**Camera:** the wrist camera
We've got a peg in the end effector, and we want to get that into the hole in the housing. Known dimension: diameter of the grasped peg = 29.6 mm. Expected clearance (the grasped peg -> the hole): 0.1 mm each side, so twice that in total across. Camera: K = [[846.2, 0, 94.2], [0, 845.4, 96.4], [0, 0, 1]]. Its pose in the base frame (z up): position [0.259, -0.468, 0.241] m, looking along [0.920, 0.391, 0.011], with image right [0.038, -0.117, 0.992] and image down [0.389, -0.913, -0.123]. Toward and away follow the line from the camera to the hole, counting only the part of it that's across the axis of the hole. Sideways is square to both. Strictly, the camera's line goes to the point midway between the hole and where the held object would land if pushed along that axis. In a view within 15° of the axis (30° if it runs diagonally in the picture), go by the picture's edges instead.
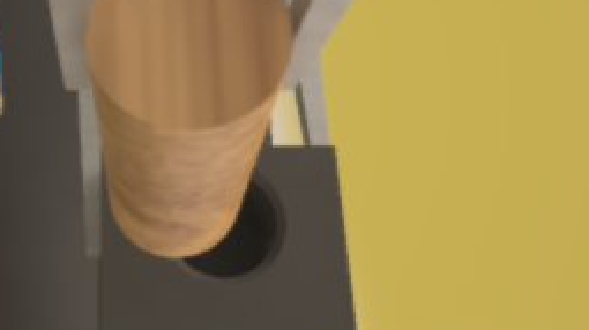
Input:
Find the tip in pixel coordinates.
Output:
(174, 193)
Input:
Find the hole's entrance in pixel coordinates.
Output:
(222, 219)
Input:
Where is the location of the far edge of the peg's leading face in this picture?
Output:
(199, 138)
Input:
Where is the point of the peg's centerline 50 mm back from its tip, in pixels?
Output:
(181, 112)
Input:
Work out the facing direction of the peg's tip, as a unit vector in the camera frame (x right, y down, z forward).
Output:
[0.06, 0.39, 0.92]
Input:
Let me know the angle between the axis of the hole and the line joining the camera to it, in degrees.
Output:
17°
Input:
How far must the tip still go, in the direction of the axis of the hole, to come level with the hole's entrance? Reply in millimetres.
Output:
30.5 mm
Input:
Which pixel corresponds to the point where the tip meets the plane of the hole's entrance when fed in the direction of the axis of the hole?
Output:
(163, 226)
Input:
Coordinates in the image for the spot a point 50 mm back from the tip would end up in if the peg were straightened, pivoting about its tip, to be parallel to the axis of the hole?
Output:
(200, 111)
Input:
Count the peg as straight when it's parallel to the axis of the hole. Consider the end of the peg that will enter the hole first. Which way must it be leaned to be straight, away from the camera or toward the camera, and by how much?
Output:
Toward the camera, 2°
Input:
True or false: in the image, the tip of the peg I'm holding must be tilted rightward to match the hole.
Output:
False
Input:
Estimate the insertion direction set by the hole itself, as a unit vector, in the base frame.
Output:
[1.00, 0.00, -0.05]
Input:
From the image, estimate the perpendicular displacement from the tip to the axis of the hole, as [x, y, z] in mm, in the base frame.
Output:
[0.7, 0.1, 15.7]
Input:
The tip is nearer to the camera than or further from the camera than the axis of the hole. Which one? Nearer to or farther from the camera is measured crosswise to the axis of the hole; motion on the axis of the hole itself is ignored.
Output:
nearer
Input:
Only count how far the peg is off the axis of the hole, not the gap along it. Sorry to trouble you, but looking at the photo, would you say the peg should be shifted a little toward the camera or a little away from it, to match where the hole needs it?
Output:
away
